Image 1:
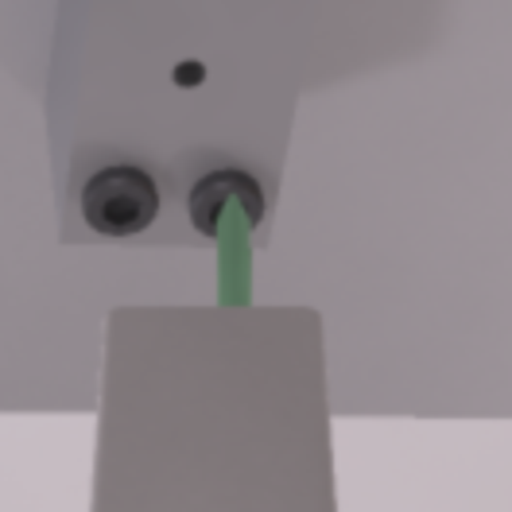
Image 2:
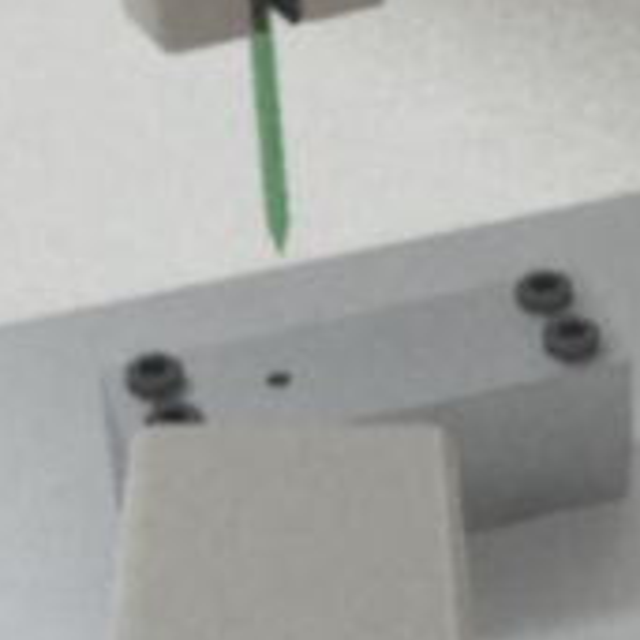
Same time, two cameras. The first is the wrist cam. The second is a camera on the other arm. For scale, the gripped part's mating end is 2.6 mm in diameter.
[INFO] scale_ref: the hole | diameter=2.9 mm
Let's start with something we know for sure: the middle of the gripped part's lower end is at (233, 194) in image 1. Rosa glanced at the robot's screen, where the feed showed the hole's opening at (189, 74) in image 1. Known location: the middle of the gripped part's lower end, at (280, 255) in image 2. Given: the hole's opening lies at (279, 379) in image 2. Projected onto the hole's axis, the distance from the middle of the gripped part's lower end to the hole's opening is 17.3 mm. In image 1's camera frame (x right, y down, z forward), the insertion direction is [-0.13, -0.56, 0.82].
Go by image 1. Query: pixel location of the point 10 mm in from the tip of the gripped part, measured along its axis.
(234, 277)

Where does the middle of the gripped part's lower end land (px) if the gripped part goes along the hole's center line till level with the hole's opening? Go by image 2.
(291, 384)

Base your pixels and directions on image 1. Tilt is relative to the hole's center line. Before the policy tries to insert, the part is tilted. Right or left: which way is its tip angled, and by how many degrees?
Right, 7 degrees

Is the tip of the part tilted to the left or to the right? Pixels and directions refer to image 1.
The tip is tilted to the right.

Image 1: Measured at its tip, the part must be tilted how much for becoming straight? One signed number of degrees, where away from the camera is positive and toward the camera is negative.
-3°

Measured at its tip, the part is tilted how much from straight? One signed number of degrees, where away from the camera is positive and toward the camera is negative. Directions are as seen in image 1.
+3°

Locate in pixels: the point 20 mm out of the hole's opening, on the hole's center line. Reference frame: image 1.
(220, 227)

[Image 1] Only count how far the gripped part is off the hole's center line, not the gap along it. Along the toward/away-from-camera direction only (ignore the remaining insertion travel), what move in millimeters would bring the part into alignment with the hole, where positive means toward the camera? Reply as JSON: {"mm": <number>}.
{"mm": -1}

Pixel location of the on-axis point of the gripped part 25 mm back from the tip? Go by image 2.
(261, 37)

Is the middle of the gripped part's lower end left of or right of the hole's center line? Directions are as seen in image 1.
right

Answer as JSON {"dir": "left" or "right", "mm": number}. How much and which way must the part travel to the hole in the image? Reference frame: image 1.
{"dir": "left", "mm": 1}

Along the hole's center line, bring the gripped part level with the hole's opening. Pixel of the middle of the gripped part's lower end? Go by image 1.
(205, 64)

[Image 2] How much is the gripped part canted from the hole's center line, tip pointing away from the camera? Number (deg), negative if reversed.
-8

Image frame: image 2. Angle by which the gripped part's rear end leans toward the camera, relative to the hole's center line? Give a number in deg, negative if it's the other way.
-8
